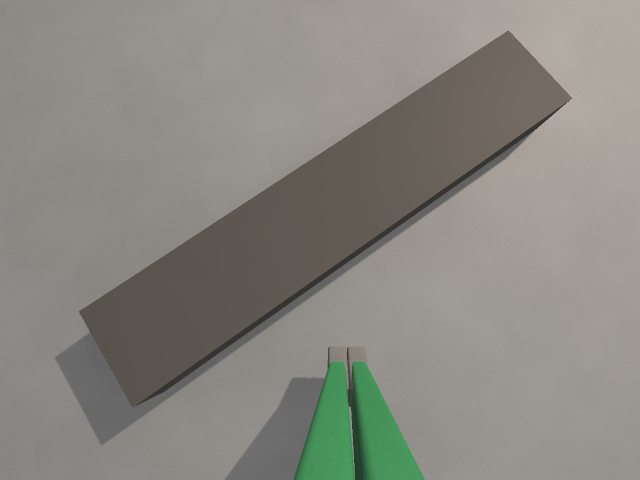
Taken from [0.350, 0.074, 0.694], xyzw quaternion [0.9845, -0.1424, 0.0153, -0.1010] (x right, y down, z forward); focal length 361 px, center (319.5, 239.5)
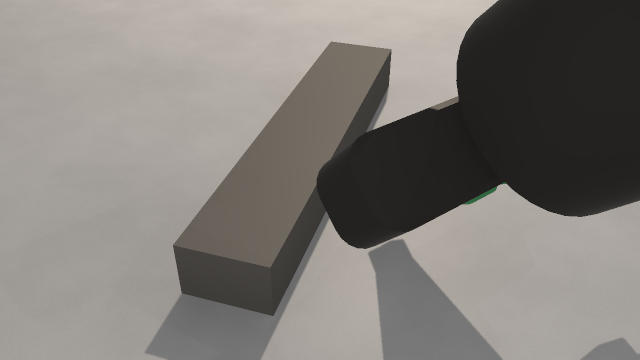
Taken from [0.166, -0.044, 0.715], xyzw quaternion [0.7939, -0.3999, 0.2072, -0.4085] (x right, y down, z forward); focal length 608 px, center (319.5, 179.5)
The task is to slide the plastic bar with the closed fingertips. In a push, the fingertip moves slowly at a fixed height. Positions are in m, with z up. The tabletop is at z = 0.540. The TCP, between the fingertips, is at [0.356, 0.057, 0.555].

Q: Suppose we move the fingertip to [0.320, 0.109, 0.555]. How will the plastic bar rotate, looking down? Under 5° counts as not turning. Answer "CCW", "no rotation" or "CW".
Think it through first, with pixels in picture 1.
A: The push goes from [346, 355] to [219, 250].
In picture 1, it goes mostly left.
The center of mass is at [339, 207].
The push's line passes below the center of mass.
Pushing left, below the center of mass, turns it clockwise.
Answer: CW

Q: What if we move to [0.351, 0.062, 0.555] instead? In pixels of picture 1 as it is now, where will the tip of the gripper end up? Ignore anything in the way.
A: [330, 346]

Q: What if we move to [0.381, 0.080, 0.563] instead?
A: [395, 274]

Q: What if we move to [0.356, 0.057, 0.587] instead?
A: [354, 370]

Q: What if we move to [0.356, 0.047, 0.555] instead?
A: [354, 383]
